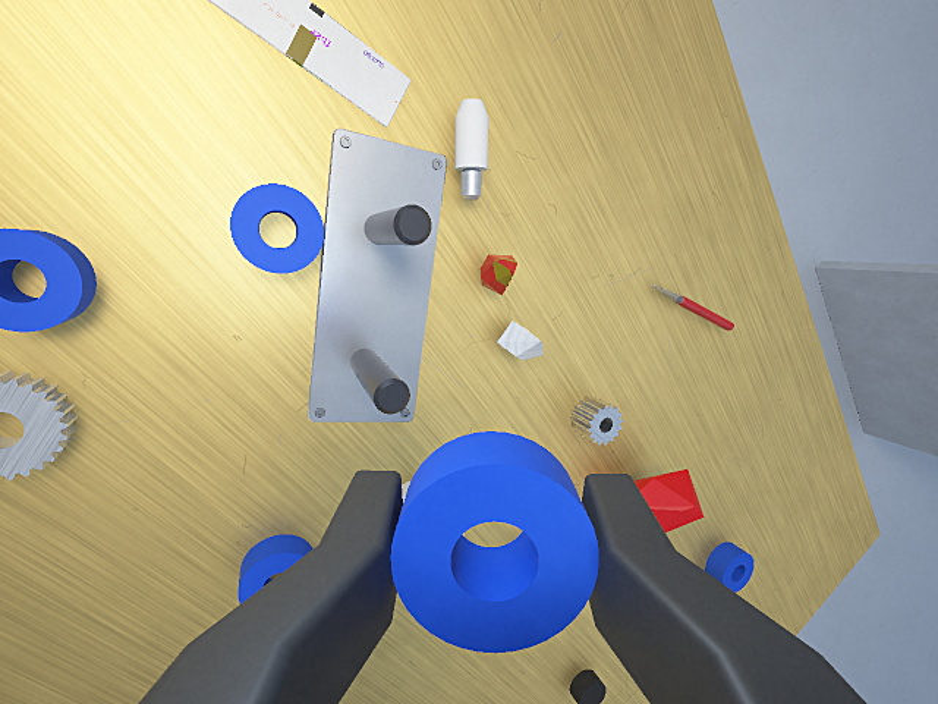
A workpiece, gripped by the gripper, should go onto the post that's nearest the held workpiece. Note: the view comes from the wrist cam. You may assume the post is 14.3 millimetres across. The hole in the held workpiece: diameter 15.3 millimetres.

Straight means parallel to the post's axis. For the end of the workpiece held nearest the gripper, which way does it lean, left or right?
left
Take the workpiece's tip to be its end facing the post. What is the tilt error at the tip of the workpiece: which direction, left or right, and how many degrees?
Right, 23°
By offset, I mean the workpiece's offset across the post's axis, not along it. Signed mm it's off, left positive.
1.1 mm
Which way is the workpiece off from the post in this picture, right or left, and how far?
Left, 1.1 mm
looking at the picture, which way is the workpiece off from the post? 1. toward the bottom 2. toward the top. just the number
2
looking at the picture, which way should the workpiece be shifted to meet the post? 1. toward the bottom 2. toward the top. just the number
1
